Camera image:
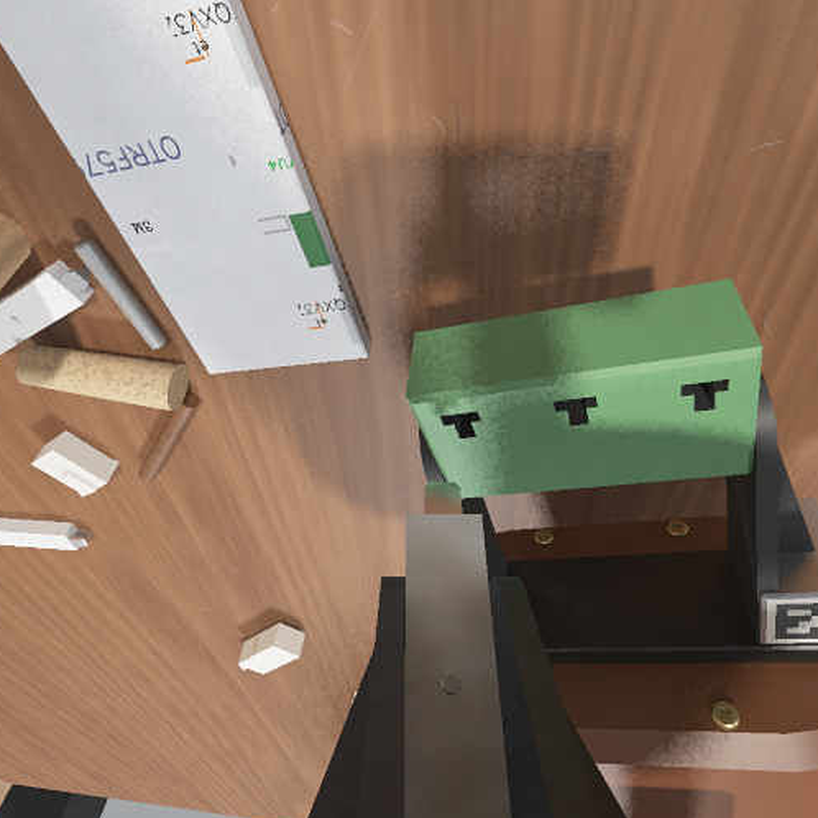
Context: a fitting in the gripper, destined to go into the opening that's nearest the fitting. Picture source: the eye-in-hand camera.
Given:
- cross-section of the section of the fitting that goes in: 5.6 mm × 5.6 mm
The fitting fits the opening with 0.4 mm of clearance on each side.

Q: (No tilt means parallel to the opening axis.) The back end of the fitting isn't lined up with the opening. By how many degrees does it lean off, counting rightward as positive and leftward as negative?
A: +6°

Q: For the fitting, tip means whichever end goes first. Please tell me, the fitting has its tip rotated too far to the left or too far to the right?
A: Too far to the left.

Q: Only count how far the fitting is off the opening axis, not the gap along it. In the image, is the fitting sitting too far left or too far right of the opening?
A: Left

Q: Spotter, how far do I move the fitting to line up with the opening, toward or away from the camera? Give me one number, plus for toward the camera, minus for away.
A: +5.5 mm

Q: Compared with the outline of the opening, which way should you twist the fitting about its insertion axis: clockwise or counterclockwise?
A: Twist it counterclockwise.

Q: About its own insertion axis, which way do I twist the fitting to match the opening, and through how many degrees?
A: Counterclockwise, through 19 degrees.
